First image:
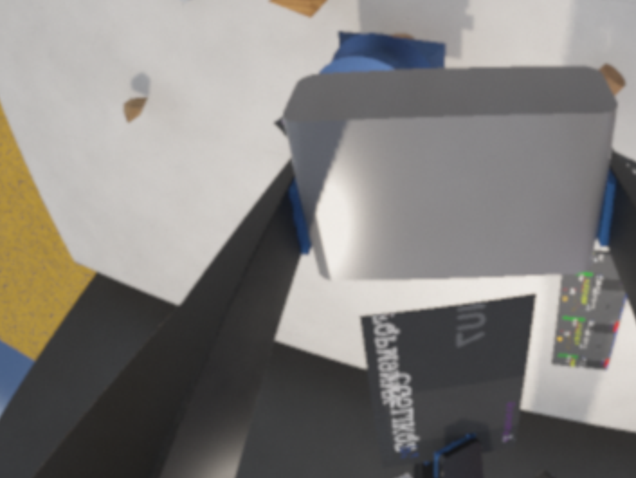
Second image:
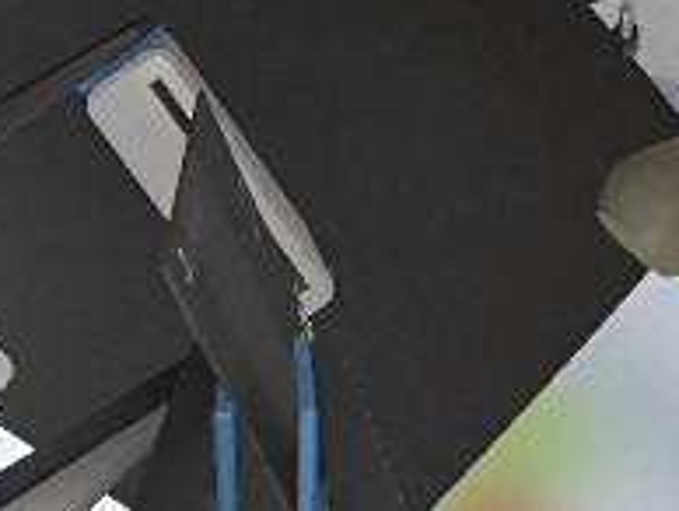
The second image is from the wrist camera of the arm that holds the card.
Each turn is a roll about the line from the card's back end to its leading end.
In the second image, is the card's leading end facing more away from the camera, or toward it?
Away
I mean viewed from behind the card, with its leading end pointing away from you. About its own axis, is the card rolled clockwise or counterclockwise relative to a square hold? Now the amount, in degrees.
Counterclockwise, 22 deg
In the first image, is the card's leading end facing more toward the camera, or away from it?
Toward
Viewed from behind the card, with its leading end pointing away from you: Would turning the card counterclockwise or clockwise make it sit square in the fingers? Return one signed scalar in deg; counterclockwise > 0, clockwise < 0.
-22
